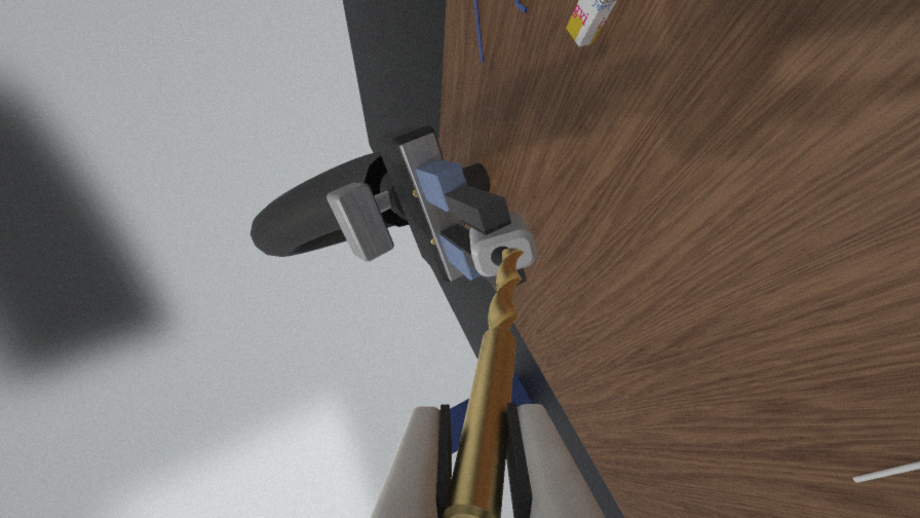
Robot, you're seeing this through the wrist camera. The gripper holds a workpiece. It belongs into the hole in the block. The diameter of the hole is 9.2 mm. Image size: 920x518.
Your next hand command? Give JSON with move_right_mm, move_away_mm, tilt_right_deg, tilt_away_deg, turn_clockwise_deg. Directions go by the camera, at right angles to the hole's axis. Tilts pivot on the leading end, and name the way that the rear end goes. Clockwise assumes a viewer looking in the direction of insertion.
{"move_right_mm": -4.3, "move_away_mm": 6.7, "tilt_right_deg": 11, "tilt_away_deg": 4, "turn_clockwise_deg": 0}
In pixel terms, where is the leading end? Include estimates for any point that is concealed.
(512, 252)
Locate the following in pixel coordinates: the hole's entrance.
(502, 256)
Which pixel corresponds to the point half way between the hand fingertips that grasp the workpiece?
(478, 424)
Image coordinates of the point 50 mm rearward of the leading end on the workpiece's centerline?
(500, 335)
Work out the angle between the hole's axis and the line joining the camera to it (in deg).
27°
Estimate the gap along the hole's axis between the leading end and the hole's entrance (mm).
12.4 mm
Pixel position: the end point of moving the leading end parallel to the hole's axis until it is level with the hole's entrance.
(508, 239)
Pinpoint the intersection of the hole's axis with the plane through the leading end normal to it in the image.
(506, 270)
